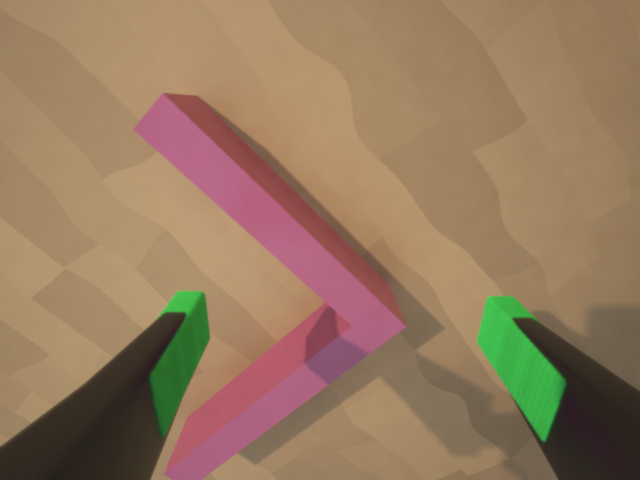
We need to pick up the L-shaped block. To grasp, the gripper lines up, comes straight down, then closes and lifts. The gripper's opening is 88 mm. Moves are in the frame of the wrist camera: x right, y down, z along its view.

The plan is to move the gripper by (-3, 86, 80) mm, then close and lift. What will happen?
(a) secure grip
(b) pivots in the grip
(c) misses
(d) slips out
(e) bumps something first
e
